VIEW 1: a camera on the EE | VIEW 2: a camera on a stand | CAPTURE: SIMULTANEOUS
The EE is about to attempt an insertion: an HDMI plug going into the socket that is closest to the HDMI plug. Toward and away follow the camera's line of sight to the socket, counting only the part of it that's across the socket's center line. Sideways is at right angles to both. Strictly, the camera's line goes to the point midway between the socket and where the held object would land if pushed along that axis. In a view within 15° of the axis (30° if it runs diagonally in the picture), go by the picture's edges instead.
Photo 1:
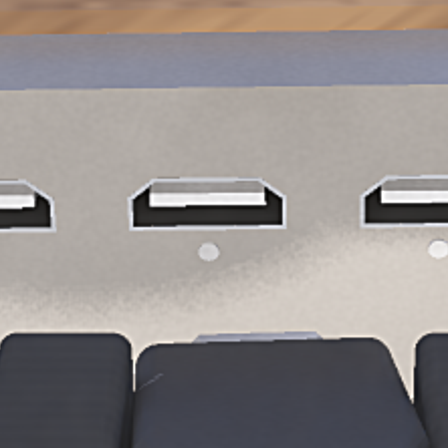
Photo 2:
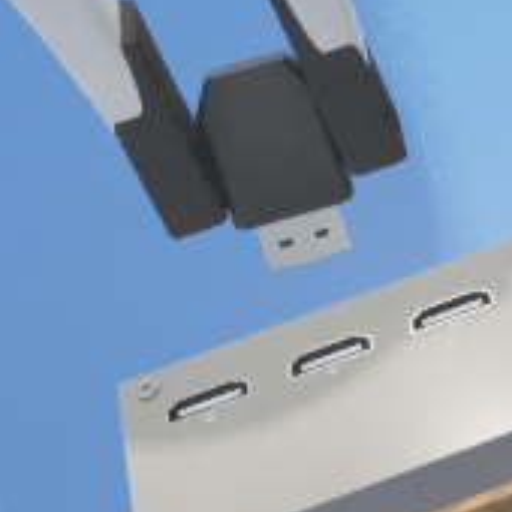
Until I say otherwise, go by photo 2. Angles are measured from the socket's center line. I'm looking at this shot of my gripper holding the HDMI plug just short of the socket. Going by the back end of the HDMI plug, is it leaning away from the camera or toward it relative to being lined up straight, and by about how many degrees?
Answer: Away from the camera, 19°

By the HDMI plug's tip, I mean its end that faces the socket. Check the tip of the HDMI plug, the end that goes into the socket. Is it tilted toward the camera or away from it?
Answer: Toward the camera

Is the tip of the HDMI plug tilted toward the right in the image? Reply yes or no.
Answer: no

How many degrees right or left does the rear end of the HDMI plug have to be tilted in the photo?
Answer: 8° left.

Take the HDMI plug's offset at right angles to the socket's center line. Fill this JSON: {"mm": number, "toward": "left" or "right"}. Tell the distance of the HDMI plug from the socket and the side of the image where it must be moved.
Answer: {"mm": 5.0, "toward": "left"}
